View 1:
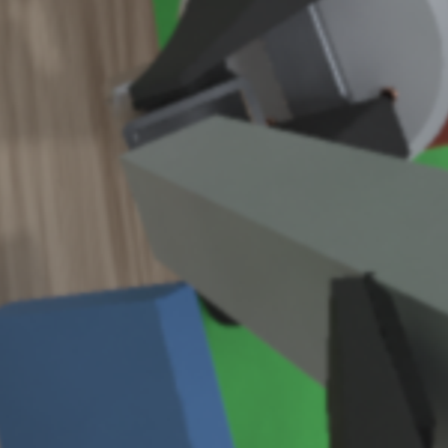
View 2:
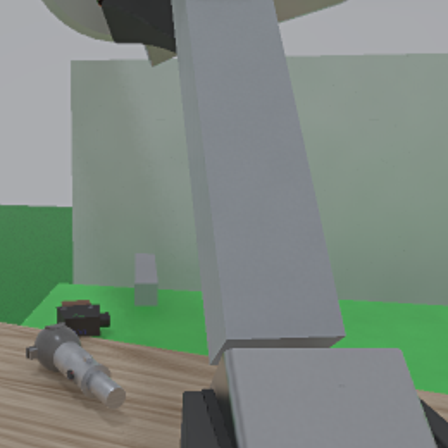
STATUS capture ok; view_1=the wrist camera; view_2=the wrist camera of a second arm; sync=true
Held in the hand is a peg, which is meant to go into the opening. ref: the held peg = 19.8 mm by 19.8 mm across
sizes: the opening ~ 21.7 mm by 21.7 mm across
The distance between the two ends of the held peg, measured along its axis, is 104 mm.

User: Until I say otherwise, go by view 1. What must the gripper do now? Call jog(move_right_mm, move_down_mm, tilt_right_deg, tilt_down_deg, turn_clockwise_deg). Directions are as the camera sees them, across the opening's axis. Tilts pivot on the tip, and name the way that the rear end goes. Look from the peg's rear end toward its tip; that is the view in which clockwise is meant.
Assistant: jog(5.5, -2.1, -12, 3, -2)
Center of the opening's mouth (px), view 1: (208, 163)
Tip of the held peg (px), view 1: (185, 185)
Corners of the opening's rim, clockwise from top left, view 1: (135, 132), (240, 90), (279, 193), (176, 236)
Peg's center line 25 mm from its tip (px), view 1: (238, 210)
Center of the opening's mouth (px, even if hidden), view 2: (290, 384)
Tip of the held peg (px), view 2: (271, 352)
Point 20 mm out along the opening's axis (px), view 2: (267, 283)
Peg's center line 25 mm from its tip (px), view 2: (252, 229)
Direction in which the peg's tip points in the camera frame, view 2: [0.02, 0.91, -0.42]
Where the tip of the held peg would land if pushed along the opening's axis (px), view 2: (281, 398)
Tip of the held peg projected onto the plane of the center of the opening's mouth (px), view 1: (179, 175)
